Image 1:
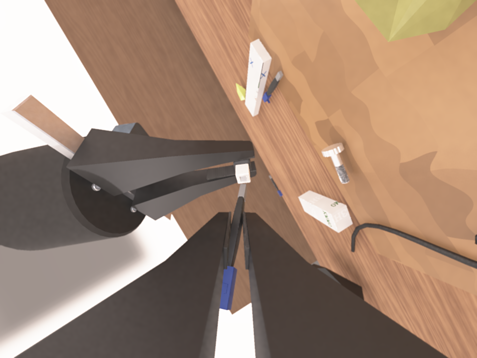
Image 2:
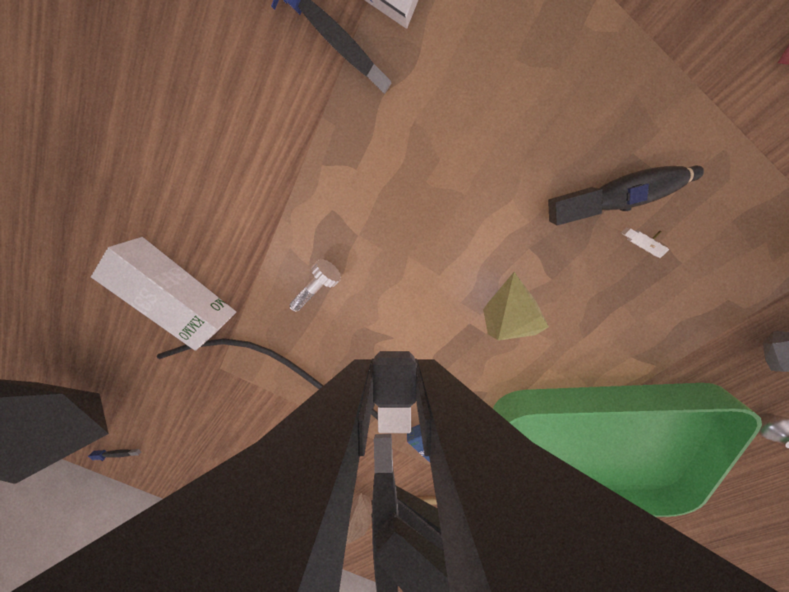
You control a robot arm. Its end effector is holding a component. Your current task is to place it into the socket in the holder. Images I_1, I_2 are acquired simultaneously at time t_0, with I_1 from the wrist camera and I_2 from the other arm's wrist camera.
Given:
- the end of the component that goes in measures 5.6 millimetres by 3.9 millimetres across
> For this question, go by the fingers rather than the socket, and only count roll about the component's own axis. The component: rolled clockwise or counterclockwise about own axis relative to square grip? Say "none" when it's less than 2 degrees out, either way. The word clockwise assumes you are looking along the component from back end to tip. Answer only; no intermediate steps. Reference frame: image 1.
Counterclockwise
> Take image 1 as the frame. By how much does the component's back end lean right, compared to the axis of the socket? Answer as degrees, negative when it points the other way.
-12
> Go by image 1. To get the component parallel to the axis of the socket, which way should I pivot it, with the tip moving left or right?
Left
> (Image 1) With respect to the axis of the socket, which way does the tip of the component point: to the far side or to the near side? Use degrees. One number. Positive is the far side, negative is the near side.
1
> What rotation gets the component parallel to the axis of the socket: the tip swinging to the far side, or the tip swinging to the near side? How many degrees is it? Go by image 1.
1 degree to the near side
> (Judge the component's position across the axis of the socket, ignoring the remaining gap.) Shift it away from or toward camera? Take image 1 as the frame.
Toward
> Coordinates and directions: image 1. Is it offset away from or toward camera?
Away
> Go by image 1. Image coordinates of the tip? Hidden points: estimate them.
(244, 186)
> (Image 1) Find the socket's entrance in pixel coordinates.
(243, 179)
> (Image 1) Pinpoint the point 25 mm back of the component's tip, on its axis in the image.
(237, 221)
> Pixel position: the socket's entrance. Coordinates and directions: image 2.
(394, 426)
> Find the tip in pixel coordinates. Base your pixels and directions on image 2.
(382, 435)
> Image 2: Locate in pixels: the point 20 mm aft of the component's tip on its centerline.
(384, 502)
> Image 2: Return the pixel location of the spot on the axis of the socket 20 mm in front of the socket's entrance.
(394, 484)
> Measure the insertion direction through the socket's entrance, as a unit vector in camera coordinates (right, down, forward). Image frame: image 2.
[0.00, -1.00, -0.05]
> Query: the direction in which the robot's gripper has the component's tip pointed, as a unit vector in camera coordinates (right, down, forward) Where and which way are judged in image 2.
[-0.04, -0.99, 0.15]
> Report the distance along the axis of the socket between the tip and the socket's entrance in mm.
3.2 mm
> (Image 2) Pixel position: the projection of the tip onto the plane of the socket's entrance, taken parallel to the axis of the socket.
(382, 426)
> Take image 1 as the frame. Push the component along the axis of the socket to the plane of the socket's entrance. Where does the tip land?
(243, 182)
